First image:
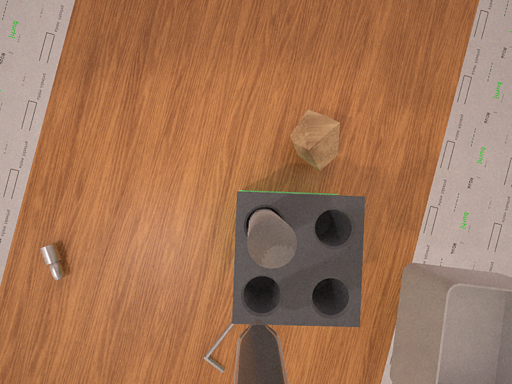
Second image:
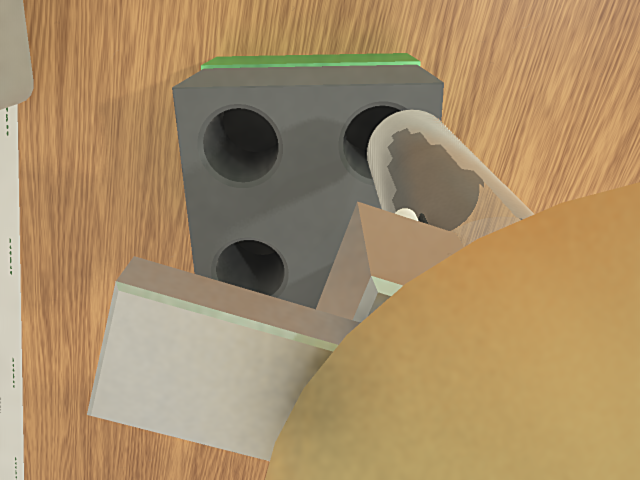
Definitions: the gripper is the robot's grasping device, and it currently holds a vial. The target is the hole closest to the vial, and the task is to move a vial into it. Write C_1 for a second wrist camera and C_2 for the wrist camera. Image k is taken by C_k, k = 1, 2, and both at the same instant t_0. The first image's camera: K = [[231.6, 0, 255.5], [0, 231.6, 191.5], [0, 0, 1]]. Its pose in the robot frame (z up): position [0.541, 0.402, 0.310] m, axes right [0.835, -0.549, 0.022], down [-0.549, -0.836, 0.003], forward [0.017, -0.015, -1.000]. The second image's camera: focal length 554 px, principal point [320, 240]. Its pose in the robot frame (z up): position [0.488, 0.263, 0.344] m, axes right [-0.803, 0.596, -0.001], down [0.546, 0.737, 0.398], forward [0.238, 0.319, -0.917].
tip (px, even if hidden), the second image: [399, 135]
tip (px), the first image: [257, 323]
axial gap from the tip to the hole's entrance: 25 mm
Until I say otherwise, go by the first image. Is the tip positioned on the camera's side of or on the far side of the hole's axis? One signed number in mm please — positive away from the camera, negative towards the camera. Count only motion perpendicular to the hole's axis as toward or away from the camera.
9
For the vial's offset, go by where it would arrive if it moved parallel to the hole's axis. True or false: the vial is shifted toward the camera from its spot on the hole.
False
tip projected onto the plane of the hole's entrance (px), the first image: [256, 306]
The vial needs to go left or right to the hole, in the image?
Right
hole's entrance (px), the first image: [262, 295]
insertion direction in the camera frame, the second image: [0.00, -0.40, 0.92]
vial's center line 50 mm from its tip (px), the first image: [260, 379]
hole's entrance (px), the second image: [381, 144]
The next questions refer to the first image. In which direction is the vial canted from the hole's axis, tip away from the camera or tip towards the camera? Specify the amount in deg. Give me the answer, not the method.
0°
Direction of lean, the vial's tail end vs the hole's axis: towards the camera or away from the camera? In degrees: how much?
0°
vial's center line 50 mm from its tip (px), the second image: [422, 174]
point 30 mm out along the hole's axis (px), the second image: [389, 164]
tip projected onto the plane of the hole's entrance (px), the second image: [391, 121]
